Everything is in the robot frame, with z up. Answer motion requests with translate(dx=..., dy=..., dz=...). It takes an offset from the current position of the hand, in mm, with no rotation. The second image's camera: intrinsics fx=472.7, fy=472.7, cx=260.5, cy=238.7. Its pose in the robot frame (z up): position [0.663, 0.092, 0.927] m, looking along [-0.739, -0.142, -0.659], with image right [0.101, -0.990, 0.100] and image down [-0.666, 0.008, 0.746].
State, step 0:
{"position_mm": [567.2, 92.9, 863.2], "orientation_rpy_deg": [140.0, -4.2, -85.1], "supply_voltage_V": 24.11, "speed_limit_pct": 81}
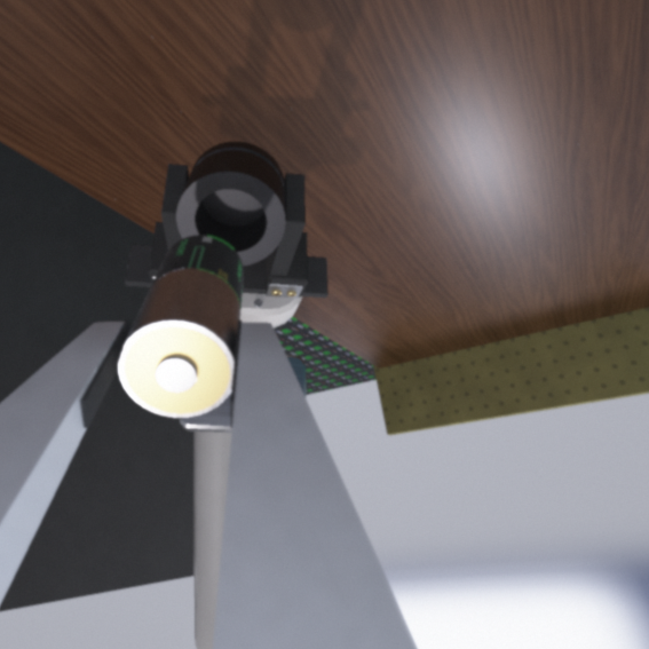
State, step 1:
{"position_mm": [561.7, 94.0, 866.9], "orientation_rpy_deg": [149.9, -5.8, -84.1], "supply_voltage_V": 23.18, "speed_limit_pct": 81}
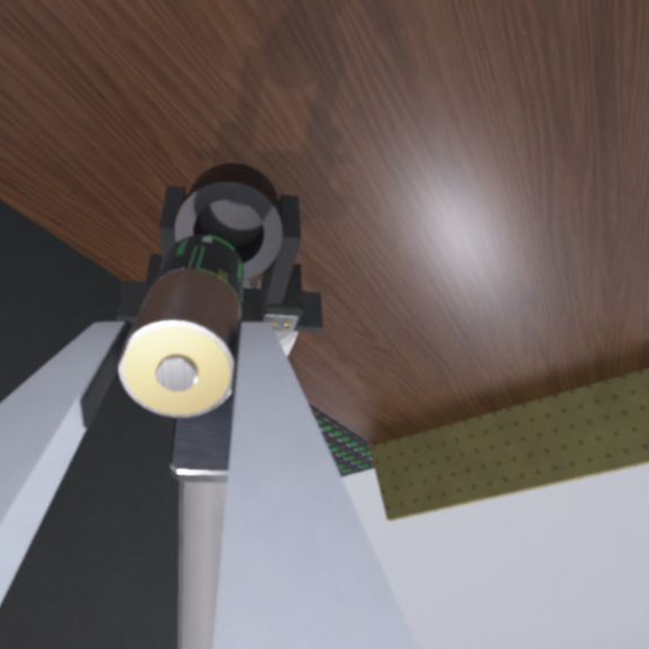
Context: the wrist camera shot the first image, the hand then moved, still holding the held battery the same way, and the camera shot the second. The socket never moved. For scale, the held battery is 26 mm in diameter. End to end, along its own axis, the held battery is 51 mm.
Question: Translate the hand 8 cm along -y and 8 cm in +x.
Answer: translate(dx=80.0, dy=-80.0, dz=0.0)
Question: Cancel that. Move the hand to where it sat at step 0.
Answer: translate(dx=5.5, dy=-1.1, dz=-3.7)
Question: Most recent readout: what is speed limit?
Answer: 81%
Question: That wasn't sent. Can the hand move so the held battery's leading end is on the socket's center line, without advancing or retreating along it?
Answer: translate(dx=1.9, dy=-6.1, dz=0.0)
